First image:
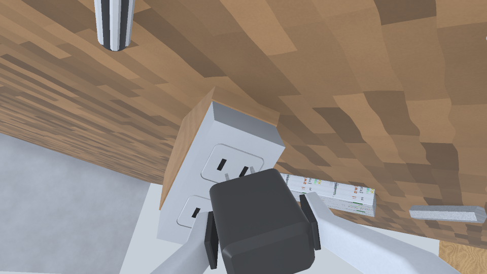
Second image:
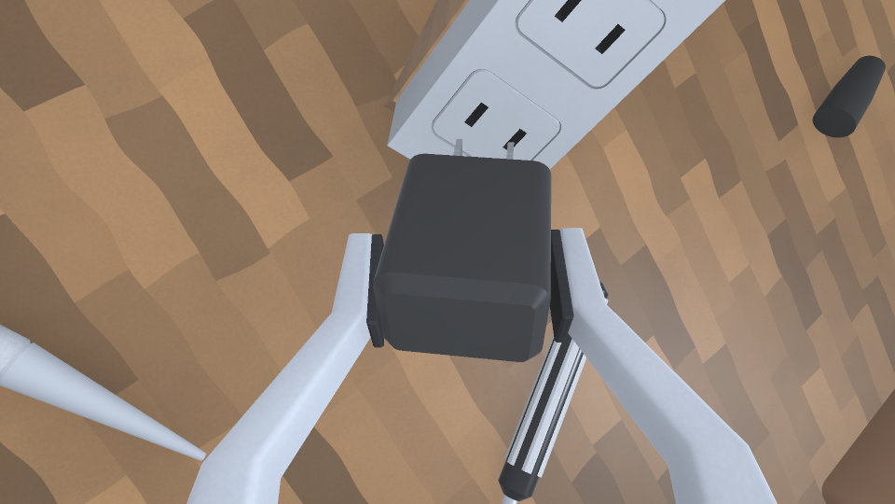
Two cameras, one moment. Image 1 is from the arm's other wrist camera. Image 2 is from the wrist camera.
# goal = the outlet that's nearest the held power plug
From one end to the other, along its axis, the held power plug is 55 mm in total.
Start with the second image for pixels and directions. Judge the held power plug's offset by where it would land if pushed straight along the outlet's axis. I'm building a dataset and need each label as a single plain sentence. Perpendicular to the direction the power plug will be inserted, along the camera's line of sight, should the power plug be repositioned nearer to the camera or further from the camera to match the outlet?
It should be repositioned nearer to the camera.

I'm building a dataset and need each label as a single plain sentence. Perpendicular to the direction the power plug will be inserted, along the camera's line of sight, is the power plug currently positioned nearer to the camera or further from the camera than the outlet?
It is positioned further from the camera.

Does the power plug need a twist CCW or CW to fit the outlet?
It needs a 36.3° twist CW.

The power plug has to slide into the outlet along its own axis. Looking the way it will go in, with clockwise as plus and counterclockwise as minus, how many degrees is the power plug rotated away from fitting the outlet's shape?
-36.3°

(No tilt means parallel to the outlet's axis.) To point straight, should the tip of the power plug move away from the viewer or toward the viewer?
away

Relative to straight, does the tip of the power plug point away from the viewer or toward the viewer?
toward

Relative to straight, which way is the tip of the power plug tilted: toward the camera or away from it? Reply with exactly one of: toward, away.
toward

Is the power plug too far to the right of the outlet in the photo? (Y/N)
N

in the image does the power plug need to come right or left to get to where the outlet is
right

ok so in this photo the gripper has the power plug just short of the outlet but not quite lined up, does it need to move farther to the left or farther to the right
farther to the right

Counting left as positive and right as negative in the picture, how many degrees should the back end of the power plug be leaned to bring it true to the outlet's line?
-5.4°

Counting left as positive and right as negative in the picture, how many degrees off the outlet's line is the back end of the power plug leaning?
5.4°

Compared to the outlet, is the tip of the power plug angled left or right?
Right.
